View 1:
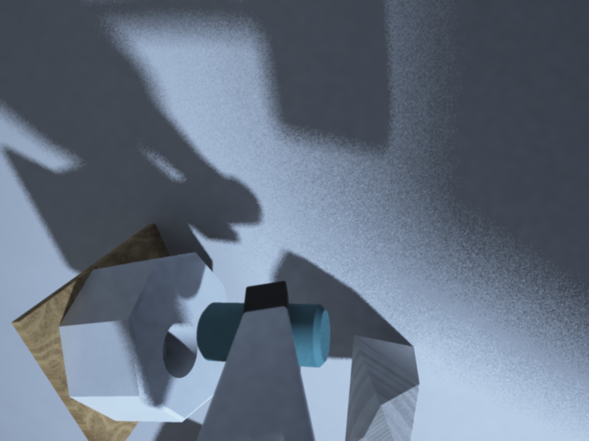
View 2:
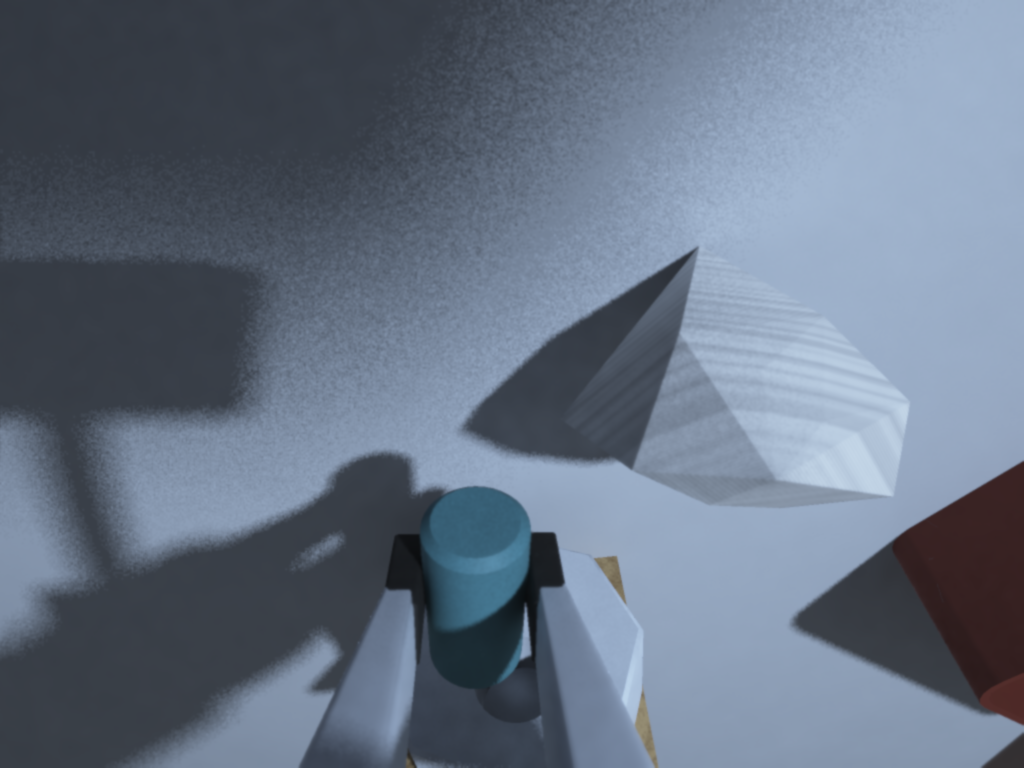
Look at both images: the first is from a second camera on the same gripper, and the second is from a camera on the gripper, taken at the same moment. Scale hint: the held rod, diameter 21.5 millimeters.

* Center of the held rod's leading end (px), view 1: [208, 330]
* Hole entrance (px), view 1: [181, 348]
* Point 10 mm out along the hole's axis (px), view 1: [202, 347]
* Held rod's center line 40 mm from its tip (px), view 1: [309, 334]
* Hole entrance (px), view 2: [517, 677]
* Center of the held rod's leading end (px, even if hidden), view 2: [475, 648]
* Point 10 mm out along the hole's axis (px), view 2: [513, 657]
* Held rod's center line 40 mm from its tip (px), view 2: [475, 539]
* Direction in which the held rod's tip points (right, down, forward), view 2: [-0.03, 0.78, 0.62]
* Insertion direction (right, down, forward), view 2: [0.11, 0.76, 0.64]
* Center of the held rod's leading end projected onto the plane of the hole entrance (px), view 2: [485, 681]
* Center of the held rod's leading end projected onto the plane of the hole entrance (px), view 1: [173, 333]
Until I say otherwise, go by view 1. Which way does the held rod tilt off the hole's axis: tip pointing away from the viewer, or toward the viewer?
Toward
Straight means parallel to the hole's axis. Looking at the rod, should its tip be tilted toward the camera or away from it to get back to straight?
away
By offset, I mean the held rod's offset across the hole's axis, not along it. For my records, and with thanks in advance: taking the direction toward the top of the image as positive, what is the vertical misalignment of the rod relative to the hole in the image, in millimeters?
+6 mm
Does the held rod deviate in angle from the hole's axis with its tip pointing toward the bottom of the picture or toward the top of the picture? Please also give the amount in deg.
Up, 6 deg
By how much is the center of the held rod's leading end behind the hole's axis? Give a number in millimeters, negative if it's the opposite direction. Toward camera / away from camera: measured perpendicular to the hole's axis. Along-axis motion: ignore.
-5
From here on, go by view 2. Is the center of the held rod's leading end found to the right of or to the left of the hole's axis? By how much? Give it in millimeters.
Left, 8 mm
